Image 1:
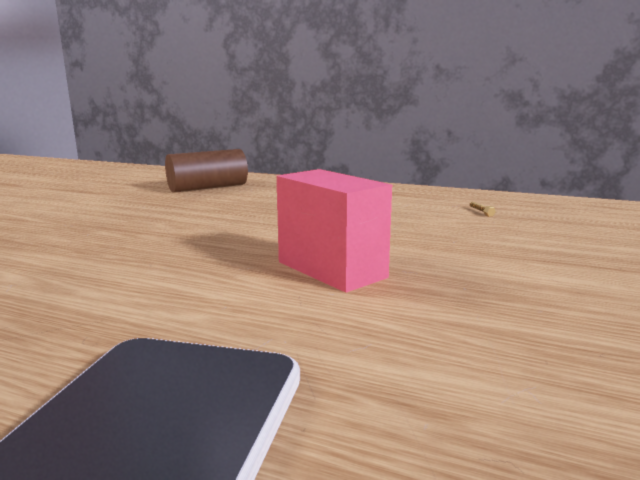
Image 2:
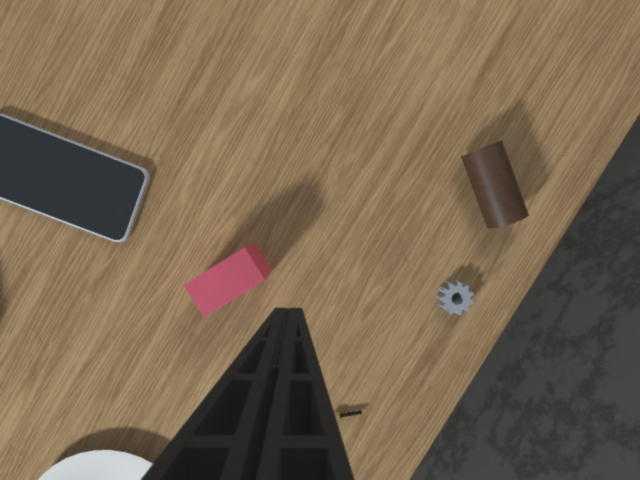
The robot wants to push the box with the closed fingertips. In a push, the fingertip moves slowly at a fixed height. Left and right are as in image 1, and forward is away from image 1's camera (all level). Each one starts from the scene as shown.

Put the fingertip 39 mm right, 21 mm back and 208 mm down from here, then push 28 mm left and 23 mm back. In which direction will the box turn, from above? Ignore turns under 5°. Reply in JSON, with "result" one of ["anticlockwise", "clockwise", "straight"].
{"result": "anticlockwise"}

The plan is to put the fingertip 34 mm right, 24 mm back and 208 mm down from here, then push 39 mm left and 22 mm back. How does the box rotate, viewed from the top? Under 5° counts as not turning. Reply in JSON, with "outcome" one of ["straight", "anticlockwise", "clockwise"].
{"outcome": "anticlockwise"}

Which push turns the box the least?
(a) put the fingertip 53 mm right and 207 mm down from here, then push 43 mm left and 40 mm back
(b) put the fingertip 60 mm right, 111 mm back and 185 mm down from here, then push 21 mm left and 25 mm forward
(b)

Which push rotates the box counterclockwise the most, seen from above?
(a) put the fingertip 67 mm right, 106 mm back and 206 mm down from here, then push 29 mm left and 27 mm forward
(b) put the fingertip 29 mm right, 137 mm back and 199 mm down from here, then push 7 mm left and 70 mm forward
(b)

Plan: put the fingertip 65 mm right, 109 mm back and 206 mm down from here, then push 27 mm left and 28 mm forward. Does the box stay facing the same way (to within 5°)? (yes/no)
yes

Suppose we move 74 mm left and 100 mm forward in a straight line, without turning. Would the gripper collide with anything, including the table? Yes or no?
No
